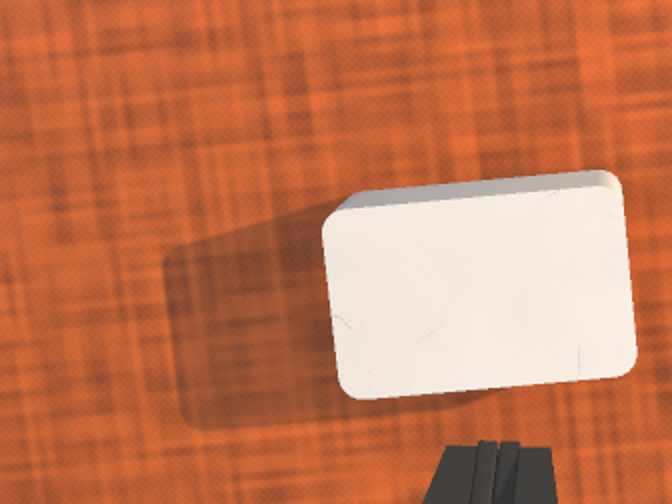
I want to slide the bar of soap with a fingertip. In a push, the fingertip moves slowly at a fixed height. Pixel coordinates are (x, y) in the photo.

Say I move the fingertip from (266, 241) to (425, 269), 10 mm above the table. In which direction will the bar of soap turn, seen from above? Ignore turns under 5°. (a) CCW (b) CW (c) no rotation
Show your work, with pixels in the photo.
In the photo, it goes mostly right.
The center of mass is at (484, 281).
The push's line passes through the center of mass.
Pushing right, through the center of mass, slides it with almost no turn.
Answer: c
